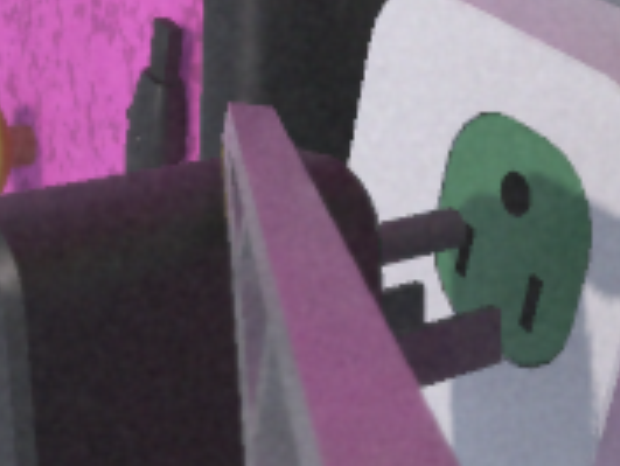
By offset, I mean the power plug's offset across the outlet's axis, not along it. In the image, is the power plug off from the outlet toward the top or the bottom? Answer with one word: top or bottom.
bottom

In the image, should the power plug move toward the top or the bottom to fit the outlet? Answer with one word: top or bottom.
top

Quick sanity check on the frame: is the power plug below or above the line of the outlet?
Below

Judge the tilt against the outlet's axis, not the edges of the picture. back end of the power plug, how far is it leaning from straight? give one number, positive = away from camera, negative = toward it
-3.3°

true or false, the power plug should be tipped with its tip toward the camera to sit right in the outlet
true

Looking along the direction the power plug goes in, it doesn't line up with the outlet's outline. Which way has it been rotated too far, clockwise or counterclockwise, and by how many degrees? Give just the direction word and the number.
counterclockwise 17.3

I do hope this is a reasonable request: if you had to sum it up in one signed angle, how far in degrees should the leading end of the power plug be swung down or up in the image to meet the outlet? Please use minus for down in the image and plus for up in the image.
-4.5°

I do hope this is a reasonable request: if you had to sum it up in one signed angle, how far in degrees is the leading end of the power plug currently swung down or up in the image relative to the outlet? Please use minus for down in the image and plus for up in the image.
+4.5°
